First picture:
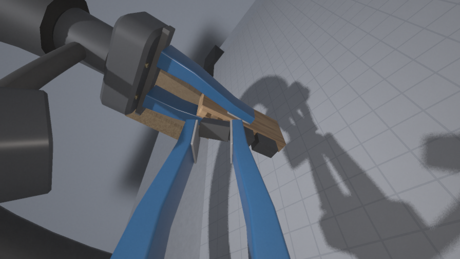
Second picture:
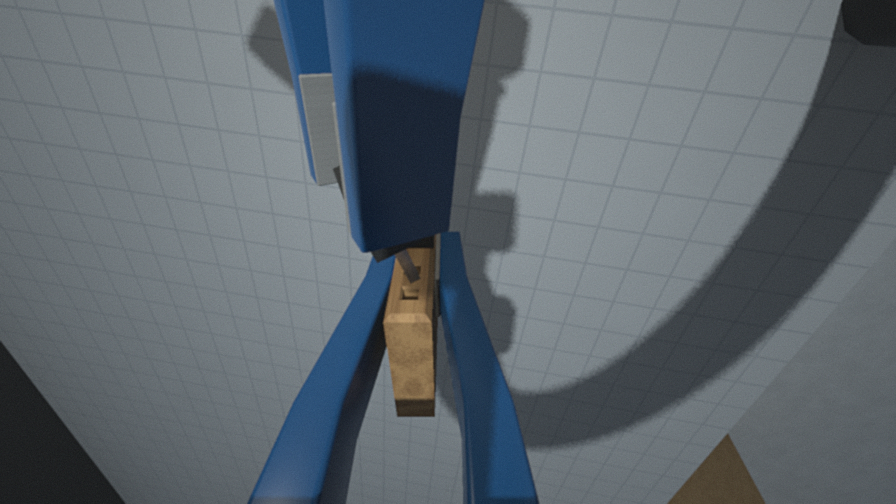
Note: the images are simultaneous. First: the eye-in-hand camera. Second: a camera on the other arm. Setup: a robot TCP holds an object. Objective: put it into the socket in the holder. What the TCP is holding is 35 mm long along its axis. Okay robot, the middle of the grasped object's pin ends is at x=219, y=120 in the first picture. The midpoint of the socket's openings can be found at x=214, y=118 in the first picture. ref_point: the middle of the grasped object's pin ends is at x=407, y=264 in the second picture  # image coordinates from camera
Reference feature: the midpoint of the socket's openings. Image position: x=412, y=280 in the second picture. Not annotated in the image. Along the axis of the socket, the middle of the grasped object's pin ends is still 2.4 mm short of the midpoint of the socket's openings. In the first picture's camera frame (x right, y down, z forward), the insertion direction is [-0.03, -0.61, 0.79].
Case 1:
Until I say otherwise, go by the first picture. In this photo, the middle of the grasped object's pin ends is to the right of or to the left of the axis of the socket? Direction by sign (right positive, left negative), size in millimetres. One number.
5

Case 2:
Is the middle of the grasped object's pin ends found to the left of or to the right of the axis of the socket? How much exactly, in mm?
5 mm right

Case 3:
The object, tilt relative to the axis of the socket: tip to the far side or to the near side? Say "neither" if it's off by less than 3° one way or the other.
far side

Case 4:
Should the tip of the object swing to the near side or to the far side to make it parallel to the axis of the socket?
near side

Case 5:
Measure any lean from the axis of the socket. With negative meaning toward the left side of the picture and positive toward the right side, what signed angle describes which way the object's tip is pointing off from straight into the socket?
+8°

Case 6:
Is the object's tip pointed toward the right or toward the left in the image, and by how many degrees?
Toward the right, 8°

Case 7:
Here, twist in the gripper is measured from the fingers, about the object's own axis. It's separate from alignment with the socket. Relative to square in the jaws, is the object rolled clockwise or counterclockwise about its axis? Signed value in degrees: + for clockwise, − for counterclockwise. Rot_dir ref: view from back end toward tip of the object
9

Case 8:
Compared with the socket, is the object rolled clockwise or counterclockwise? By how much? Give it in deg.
22° counterclockwise

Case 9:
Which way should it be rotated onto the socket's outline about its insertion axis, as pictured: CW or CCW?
CW

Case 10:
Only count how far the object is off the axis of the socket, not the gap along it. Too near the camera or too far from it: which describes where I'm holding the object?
Too far from it.
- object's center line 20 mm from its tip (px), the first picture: x=216, y=126
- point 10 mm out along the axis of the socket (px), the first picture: x=213, y=124
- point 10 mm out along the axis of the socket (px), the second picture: x=410, y=254
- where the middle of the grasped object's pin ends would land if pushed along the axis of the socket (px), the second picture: x=408, y=270
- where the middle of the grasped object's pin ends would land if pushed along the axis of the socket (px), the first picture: x=219, y=119

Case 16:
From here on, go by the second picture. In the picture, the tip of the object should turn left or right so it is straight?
left

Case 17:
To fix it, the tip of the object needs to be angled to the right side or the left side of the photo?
It needs to be angled to the left side.

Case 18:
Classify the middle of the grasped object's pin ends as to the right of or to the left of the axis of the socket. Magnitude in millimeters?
1 mm left

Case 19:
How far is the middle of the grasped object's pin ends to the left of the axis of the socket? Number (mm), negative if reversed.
1
